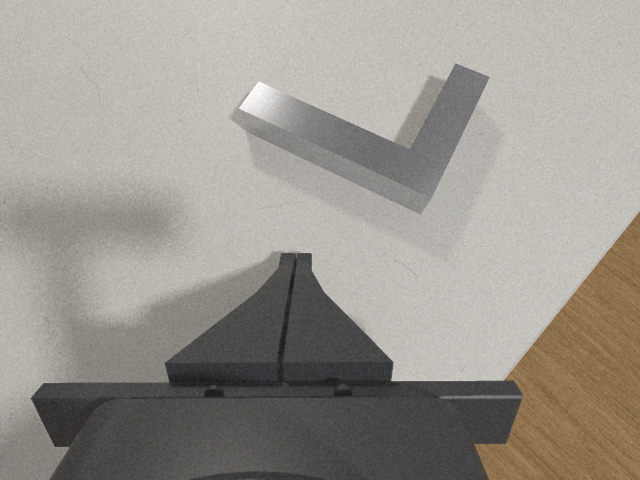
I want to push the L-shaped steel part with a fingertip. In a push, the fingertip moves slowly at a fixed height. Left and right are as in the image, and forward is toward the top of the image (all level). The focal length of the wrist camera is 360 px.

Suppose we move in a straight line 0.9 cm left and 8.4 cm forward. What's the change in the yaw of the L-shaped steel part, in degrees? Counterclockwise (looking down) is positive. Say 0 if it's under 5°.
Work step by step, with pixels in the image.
The push goes from (296, 259) to (283, 121).
In the image, it goes mostly up.
The center of mass is at (378, 138).
The push's line passes left of the center of mass.
Pushing up, left of the center of mass, turns it clockwise.
Answer: -13
